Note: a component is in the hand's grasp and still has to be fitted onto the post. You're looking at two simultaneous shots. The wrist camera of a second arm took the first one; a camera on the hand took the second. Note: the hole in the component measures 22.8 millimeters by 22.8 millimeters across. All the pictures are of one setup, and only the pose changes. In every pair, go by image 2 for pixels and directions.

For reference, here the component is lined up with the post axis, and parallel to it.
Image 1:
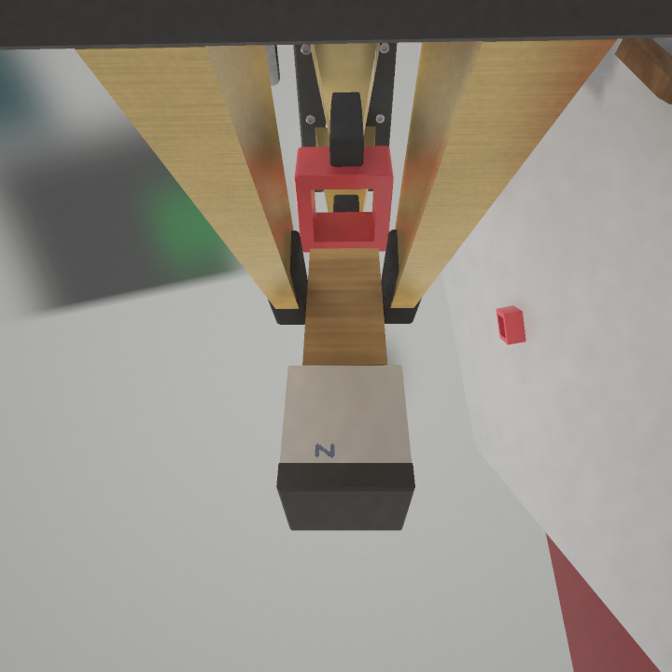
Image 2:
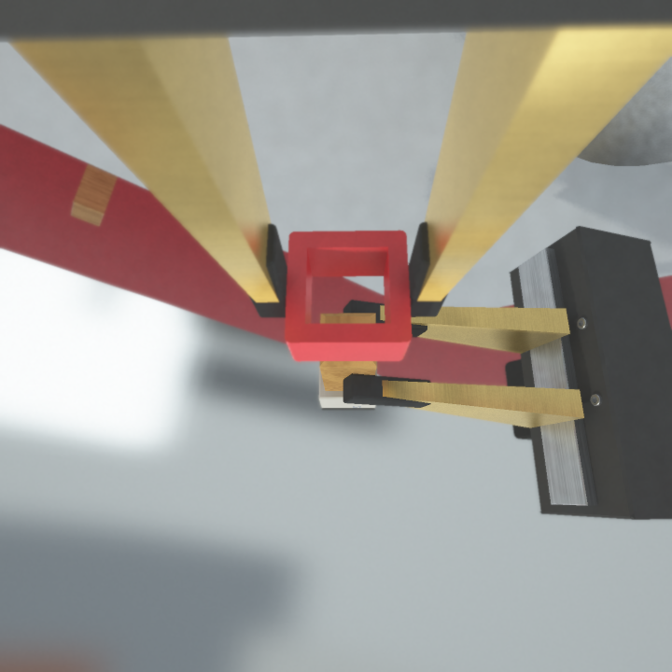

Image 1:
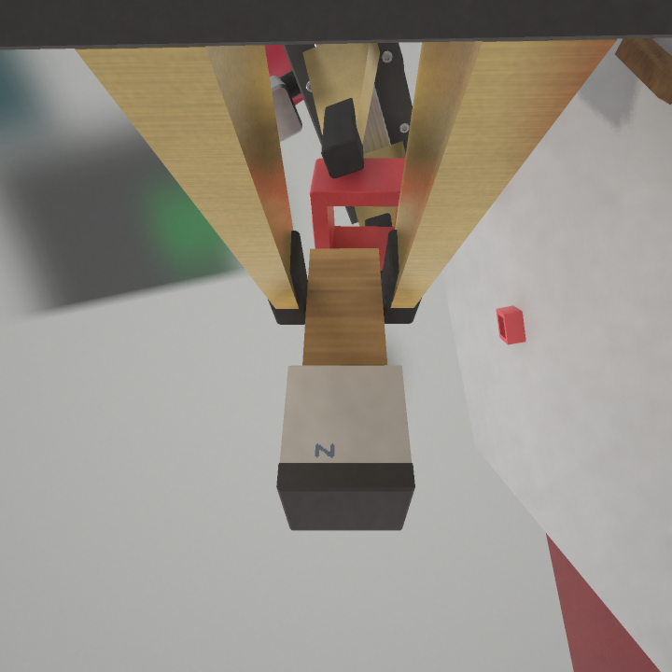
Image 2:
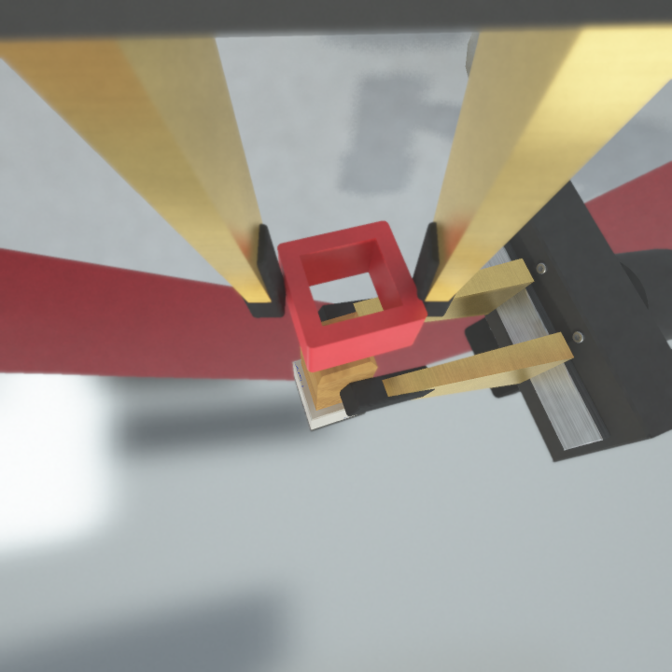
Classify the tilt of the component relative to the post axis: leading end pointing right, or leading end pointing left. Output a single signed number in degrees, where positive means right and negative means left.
+1

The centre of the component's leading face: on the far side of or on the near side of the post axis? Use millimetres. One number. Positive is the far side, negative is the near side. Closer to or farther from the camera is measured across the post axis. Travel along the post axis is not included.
+7.2

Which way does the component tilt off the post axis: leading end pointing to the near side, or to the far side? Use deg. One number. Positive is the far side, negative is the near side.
-4

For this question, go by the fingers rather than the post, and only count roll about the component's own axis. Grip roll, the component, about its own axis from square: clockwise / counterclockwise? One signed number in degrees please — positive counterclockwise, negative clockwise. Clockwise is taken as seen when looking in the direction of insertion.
+18

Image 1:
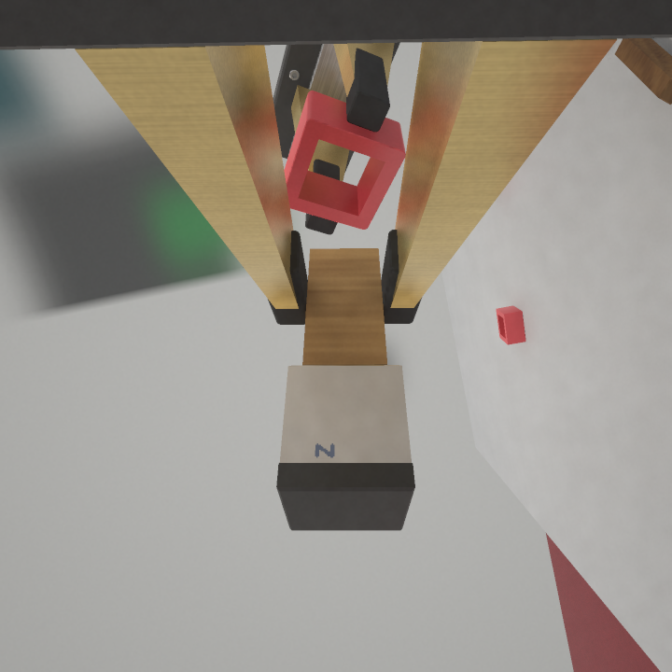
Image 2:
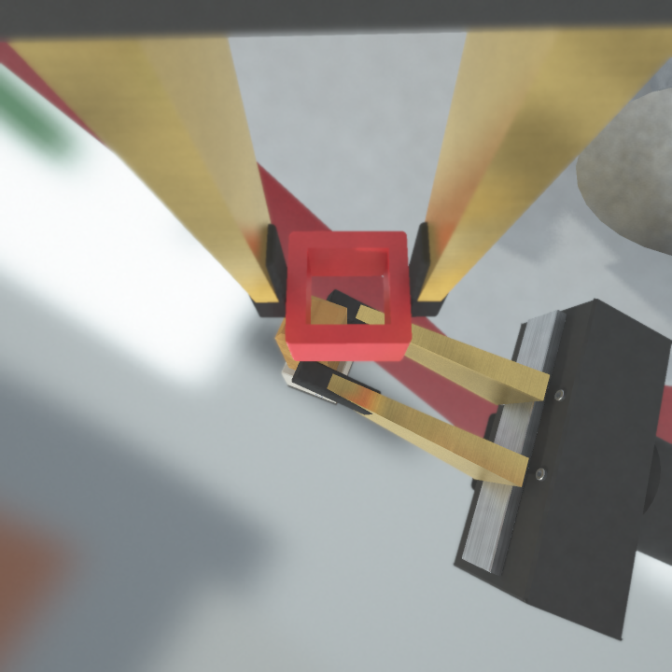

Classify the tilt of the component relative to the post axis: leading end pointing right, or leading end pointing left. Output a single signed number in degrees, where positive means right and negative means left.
0

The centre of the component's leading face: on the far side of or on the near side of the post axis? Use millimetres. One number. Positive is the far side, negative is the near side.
-8.1

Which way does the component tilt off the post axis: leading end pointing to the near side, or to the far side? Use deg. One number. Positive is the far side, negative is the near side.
+1

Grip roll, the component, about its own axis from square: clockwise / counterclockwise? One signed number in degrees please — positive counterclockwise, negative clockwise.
0
